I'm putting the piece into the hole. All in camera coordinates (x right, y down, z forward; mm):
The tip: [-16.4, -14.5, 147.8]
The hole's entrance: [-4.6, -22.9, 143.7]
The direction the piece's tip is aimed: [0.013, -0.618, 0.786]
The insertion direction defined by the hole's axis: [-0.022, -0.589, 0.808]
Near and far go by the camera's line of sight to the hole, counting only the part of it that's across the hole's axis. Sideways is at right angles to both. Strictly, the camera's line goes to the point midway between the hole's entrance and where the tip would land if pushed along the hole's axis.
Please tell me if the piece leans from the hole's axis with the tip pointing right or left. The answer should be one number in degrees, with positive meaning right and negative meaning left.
2

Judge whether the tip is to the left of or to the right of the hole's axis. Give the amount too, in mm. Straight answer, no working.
10.8 mm left

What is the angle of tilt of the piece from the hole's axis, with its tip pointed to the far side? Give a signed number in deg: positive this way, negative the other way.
-2

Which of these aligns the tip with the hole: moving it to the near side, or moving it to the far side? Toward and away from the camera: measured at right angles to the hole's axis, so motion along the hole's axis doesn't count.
Near side
